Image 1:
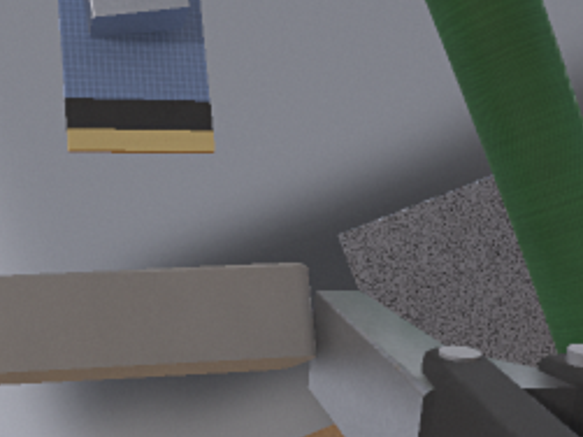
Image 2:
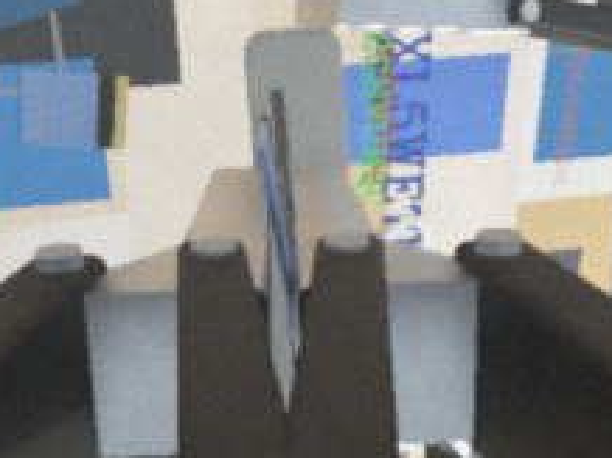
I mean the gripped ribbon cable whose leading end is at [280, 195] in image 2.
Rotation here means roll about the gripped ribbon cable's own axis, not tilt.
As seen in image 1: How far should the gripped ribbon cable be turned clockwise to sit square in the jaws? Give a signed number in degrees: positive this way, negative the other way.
-8.3
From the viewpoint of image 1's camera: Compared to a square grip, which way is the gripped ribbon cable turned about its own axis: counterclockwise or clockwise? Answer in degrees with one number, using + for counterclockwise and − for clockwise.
-8.3
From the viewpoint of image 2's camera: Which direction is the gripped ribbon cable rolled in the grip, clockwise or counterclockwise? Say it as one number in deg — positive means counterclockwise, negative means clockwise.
8.3
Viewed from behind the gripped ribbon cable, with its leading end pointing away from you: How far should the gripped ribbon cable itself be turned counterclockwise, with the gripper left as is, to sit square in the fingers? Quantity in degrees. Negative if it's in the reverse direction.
-8.3
